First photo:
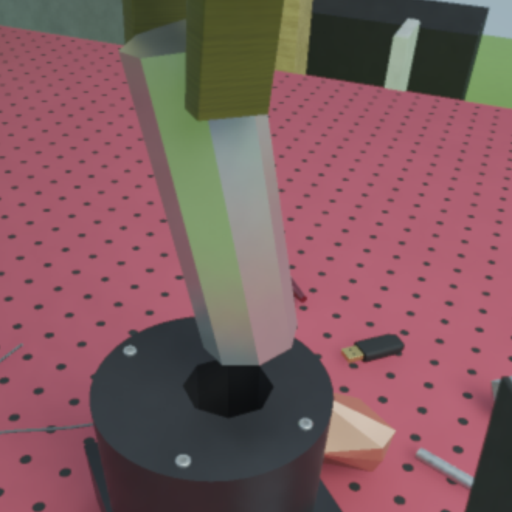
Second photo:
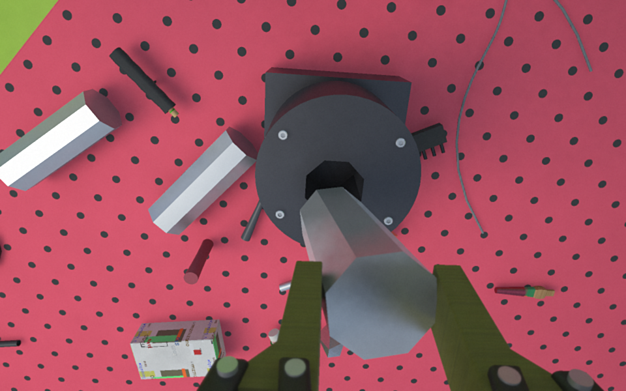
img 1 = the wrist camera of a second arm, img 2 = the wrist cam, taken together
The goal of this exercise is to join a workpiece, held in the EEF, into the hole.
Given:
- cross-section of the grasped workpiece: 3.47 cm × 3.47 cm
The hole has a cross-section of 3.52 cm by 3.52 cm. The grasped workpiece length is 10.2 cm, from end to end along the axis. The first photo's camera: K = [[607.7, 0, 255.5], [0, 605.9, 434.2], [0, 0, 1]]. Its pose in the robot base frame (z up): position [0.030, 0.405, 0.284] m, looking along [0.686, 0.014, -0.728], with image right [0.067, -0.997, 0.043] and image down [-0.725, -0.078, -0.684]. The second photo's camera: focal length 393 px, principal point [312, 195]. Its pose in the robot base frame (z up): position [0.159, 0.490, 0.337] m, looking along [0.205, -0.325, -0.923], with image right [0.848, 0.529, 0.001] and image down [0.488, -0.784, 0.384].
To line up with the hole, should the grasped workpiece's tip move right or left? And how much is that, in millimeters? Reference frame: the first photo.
left, 8.3 mm

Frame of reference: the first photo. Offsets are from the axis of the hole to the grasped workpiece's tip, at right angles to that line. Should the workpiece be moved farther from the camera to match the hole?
No

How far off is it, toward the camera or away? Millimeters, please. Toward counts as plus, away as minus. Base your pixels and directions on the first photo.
-1.7 mm

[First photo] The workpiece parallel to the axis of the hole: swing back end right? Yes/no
yes

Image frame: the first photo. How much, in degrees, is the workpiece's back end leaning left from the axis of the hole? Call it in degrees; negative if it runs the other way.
12
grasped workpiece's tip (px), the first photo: [250, 335]
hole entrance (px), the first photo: [228, 386]
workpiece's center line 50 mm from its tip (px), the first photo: [224, 214]
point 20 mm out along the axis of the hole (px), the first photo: [229, 348]
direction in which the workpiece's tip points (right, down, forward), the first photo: [0.16, 0.68, 0.71]
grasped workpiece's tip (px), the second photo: [331, 218]
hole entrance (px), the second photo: [334, 188]
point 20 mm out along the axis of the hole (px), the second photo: [335, 201]
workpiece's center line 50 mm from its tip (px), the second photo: [349, 249]
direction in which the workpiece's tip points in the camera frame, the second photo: [-0.11, -0.21, 0.97]
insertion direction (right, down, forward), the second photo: [0.00, -0.38, 0.92]
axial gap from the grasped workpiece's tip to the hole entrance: 25.1 mm
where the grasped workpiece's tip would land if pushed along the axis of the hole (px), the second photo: [330, 200]
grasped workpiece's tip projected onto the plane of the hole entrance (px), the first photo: [248, 383]

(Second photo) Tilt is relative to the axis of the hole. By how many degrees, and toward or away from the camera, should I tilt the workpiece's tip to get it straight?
9 degrees, toward the camera.

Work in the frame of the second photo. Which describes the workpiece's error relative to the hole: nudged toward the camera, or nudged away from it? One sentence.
It's nudged away from the camera.
